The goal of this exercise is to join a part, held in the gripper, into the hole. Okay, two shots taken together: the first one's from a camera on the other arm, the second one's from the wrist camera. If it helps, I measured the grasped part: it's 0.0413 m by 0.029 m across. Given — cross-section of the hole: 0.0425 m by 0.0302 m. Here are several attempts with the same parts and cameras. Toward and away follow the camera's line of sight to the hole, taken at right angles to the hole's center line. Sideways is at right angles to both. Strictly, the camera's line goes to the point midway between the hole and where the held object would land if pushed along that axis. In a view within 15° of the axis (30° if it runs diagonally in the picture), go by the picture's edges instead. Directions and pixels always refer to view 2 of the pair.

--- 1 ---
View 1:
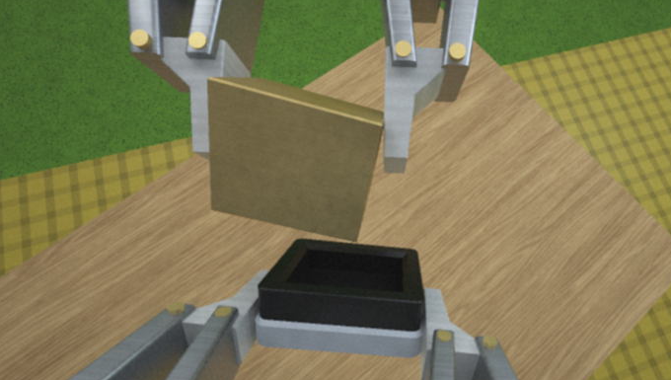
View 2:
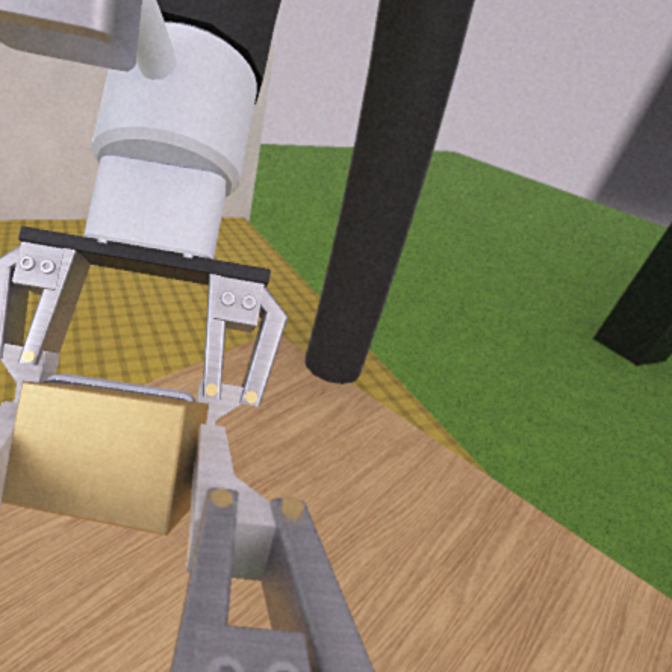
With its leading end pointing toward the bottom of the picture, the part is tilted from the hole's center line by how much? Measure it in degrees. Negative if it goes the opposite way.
7
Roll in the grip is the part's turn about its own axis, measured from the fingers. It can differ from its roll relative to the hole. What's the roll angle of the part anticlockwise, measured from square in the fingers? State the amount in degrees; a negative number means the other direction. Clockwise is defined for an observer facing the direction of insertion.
-1
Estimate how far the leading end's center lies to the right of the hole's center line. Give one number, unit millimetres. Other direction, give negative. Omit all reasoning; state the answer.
17.5
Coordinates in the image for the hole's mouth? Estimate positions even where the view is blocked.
[101, 453]
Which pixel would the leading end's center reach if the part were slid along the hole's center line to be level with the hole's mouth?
[150, 426]

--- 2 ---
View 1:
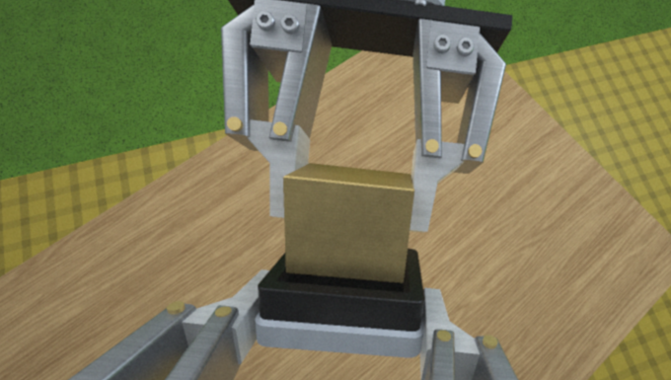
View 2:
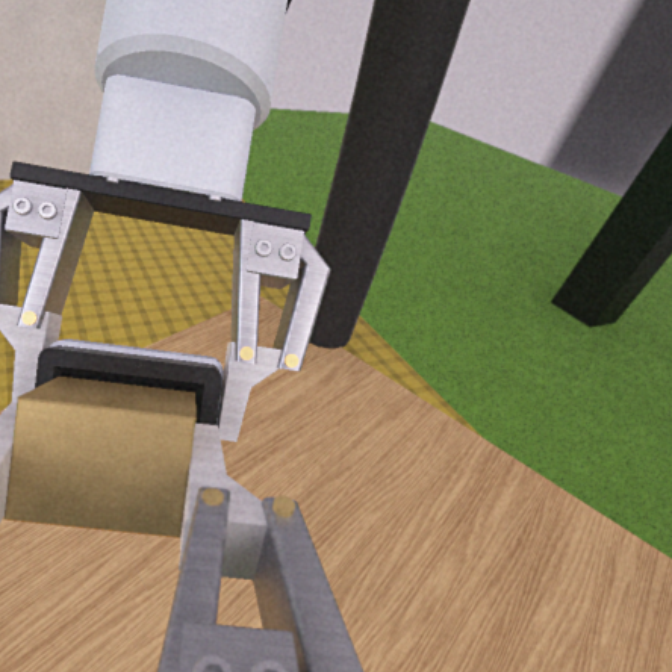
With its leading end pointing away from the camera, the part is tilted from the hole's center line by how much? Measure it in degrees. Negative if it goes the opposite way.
0
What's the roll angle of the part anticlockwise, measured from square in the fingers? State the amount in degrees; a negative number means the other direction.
0
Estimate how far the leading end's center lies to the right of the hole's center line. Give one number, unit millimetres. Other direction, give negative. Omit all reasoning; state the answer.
0.0
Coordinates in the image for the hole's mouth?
[123, 429]
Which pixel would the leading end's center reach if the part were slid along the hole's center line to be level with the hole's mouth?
[123, 429]

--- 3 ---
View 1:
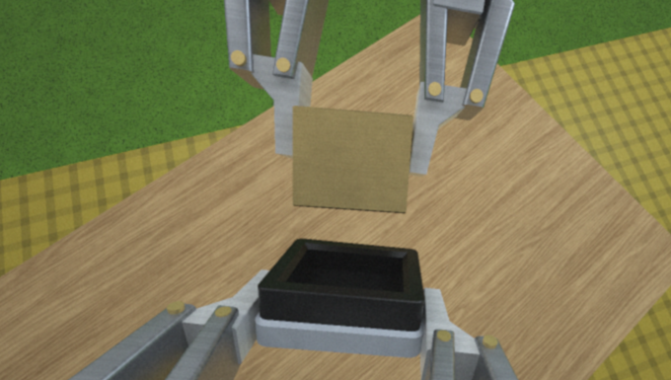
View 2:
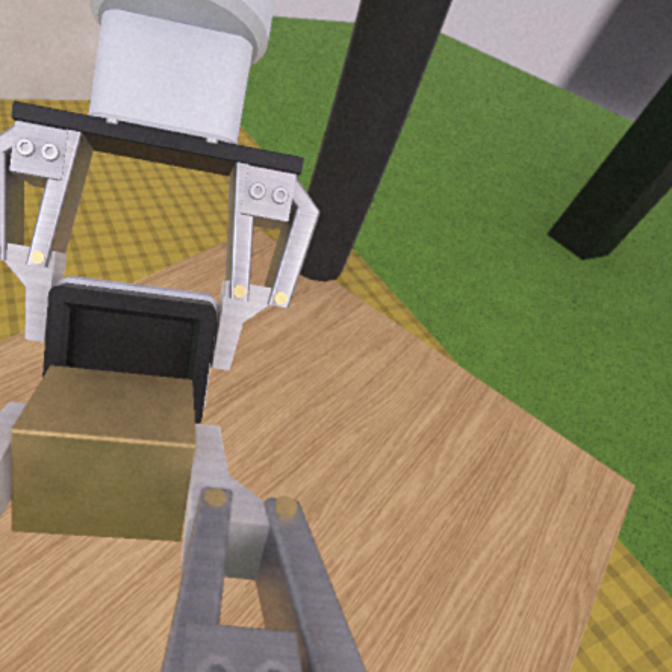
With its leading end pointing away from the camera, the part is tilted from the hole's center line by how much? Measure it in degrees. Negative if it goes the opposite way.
-8
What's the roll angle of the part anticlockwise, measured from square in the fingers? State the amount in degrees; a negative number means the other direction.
-1
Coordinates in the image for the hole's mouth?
[127, 359]
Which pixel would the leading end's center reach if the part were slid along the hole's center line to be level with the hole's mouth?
[127, 392]

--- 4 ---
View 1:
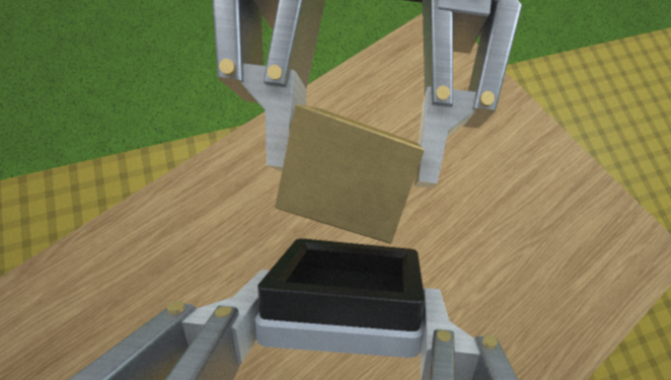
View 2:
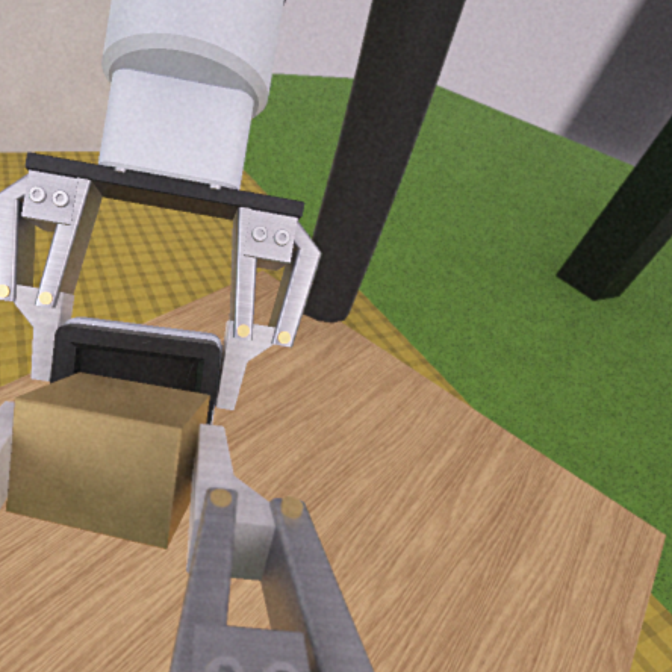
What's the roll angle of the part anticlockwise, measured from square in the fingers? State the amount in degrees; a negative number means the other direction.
0
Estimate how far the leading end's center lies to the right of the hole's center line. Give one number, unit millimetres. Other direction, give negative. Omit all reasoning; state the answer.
6.1
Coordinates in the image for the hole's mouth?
[131, 398]
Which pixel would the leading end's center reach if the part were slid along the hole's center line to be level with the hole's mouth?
[145, 411]
